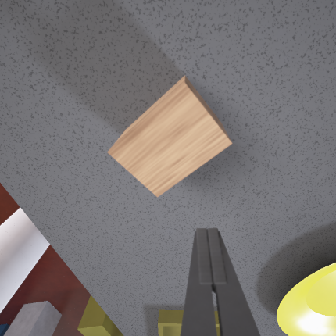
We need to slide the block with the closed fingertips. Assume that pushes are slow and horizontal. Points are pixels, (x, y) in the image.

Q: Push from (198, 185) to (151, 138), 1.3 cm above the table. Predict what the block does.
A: It slides, and turns clockwise by about 45° (seen from above).
